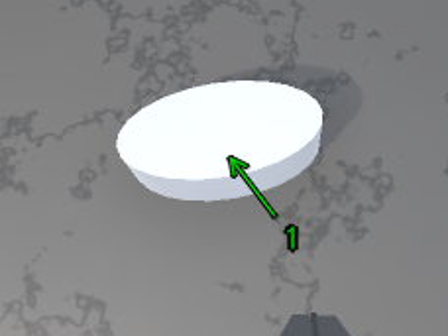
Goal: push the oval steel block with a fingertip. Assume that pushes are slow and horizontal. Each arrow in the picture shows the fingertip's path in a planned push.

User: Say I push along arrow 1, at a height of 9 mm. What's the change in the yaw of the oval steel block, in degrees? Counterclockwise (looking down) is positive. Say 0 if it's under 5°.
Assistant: 0
